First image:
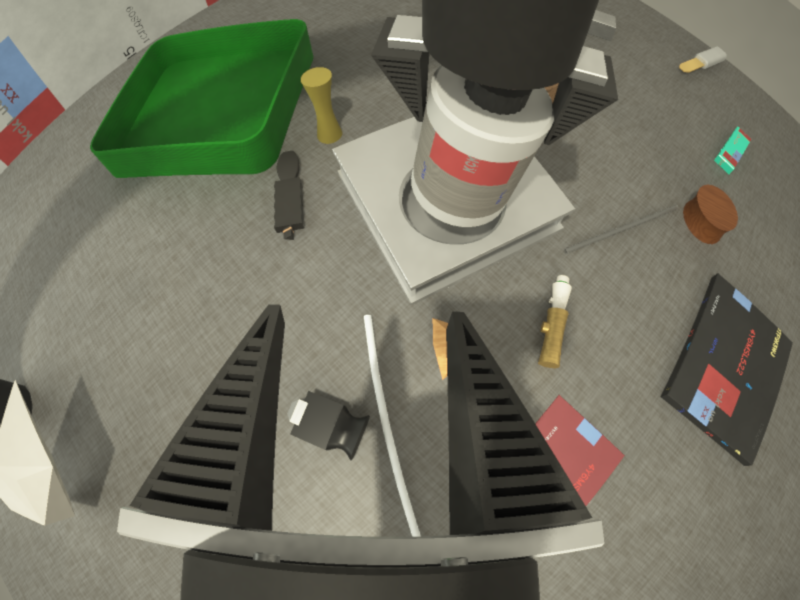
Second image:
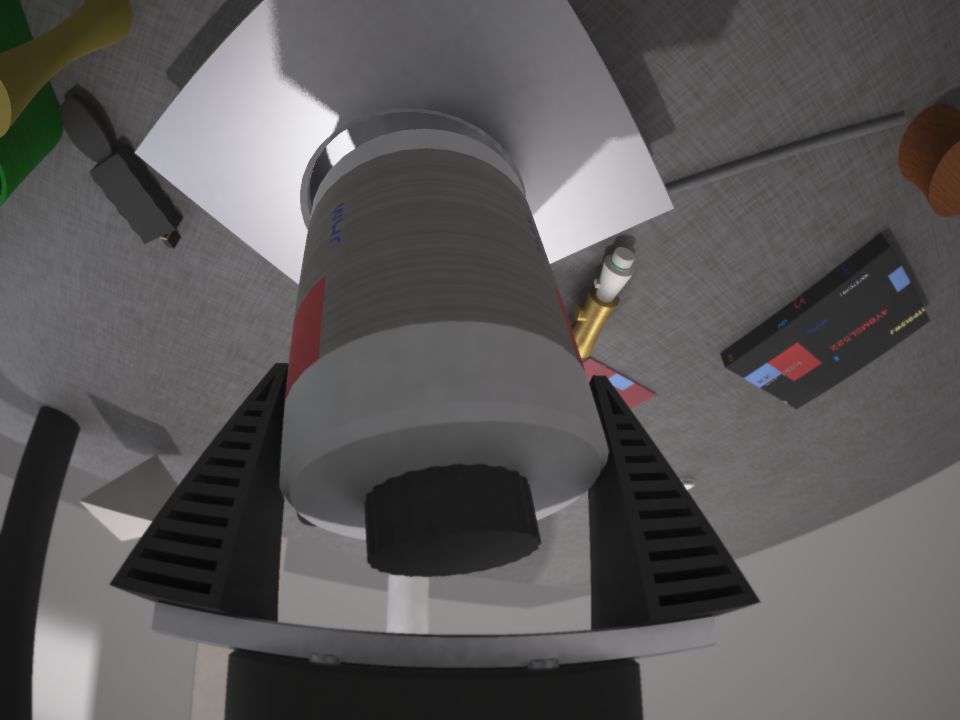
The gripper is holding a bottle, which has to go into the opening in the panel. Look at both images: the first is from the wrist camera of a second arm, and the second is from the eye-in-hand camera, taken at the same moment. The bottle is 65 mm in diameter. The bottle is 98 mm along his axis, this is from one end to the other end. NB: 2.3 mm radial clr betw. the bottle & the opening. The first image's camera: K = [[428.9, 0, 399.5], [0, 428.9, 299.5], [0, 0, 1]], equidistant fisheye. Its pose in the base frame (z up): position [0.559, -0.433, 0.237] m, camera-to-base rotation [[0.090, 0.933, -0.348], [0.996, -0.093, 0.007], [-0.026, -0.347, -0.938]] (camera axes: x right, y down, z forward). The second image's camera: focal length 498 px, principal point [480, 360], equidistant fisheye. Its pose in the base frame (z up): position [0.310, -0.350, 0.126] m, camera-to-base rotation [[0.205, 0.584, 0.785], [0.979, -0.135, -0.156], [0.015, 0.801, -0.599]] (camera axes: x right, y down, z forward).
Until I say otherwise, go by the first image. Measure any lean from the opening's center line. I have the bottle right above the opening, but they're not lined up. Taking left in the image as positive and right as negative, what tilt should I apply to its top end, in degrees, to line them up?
7°
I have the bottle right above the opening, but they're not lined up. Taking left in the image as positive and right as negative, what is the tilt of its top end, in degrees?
-7°
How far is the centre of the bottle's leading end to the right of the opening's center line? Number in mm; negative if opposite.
3.2
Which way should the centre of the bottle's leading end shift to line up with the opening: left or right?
Left
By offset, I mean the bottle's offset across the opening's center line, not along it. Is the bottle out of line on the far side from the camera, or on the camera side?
On the far side from the camera, 3.4 mm.
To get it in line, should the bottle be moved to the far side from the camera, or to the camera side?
To the camera side, 3.4 mm.
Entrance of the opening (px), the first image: [453, 196]
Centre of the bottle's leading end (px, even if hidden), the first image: [459, 185]
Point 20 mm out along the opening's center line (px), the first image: [455, 179]
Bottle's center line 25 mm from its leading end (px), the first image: [468, 163]
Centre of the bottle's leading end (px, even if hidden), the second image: [419, 221]
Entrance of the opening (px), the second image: [411, 212]
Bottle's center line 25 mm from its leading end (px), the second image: [424, 278]
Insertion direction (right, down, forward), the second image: [-0.02, -0.80, 0.60]
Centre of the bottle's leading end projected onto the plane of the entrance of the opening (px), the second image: [421, 203]
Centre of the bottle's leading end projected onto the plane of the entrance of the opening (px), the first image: [458, 193]
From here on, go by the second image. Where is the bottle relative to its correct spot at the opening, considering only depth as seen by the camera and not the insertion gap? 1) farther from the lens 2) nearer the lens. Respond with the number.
2
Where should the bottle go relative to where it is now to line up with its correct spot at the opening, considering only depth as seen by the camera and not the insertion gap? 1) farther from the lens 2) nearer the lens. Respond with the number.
1
